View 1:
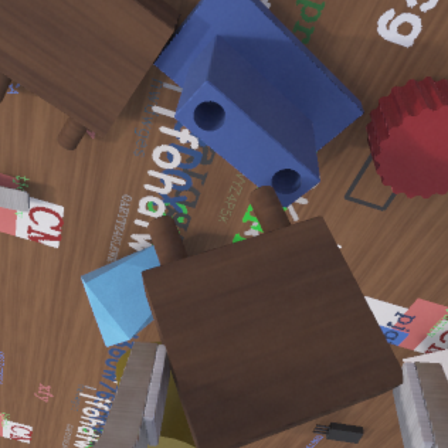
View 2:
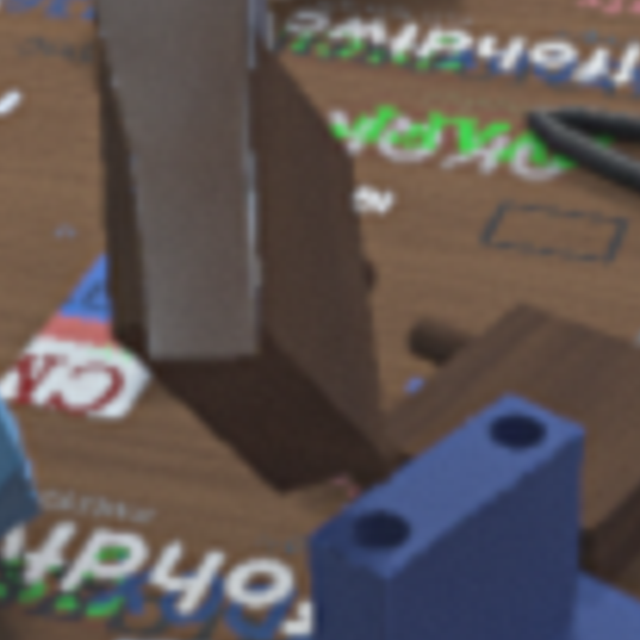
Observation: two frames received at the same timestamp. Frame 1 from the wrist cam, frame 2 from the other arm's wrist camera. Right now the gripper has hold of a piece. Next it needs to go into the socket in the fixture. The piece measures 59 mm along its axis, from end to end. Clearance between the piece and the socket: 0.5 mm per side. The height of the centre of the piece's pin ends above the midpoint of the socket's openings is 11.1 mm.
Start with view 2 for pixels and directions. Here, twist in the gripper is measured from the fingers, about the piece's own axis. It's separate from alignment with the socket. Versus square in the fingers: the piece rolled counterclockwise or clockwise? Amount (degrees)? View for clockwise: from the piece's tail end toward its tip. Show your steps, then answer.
Across its tip, its midline runs from [340, 379] to [389, 363]
Square in the fingers, that would run from [341, 381] to [389, 361]
So it's rolled about 6° clockwise
=> 6 degrees clockwise
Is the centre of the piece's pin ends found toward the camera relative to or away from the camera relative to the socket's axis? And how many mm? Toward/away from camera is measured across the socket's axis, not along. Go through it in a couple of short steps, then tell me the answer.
View 2: tip at [365, 371], socket at [450, 479]
View 1: tip at [210, 207], socket at [249, 150]
Let g be the gap along the axis, d the offset away from view 2's camera, and s the offset to the right in view 2
s ≈ -11.3 mm
In view 2 it looks 14.2 mm out along the axis: 0.8 g + 0.6 d + 0.01 s = 14.2
In view 1 it looks -9.4 mm across the axis (right is positive): -1.0 d + 0.01 s = -9.4
Solving: g = 10.9 mm, d = 9.3 mm
=> 9.3 mm away
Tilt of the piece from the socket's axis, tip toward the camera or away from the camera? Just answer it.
away
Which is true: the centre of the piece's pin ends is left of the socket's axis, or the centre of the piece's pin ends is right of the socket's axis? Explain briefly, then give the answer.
Tip at [365, 371], socket at [450, 479]
Gap along the axis ≈ 11.1 mm
Pushed straight in, it lands at [366, 439]
Its miss has a component of 84.1 px left
Scale that way ≈ 7.46 px/mm
Offset = 84.1 / 7.46 = 11.3 mm
=> left
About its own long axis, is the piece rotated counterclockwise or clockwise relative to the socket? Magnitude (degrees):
42 degrees counterclockwise
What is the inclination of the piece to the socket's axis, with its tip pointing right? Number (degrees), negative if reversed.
22
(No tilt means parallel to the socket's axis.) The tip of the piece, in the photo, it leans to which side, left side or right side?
right
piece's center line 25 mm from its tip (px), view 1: [245, 289]
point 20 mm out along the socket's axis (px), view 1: [246, 193]
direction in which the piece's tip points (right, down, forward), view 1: [-0.33, -0.86, 0.40]
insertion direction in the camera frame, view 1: [0.12, -0.66, 0.74]
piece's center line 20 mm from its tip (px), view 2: [301, 301]
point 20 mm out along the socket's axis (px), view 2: [451, 353]
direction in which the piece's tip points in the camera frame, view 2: [0.38, 0.48, 0.79]
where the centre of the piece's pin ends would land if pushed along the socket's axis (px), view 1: [214, 183]
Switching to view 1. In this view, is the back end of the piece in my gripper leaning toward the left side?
No
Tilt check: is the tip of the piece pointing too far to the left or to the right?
left
